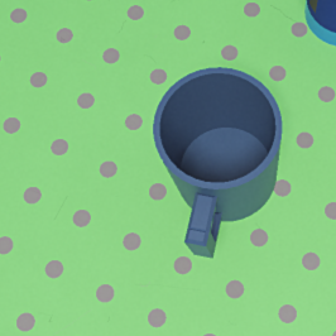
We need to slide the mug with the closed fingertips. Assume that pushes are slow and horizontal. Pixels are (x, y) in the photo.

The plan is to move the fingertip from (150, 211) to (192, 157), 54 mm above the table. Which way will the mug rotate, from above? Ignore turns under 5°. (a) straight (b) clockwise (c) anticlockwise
b
